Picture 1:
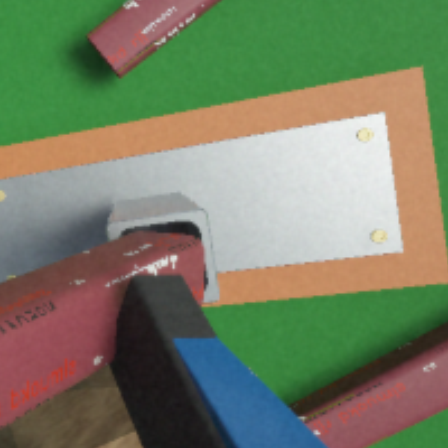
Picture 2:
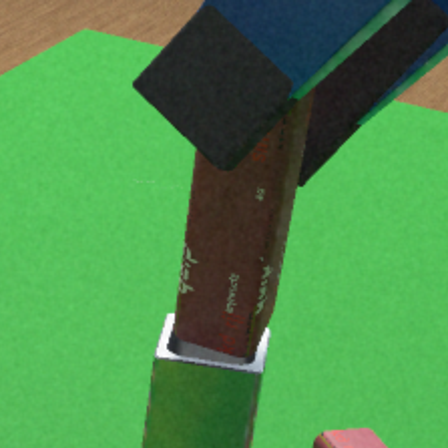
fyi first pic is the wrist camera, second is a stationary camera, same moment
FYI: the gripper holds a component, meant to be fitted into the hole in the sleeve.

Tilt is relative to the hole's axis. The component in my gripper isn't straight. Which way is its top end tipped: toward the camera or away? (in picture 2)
Toward the camera.
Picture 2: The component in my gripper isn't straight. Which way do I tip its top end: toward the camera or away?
Away from the camera.
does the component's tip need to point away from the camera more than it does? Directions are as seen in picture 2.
no
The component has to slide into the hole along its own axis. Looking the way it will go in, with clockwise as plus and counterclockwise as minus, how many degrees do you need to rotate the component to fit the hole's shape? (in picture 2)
-10°
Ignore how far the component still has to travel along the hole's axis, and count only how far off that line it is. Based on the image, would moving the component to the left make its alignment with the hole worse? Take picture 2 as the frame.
No
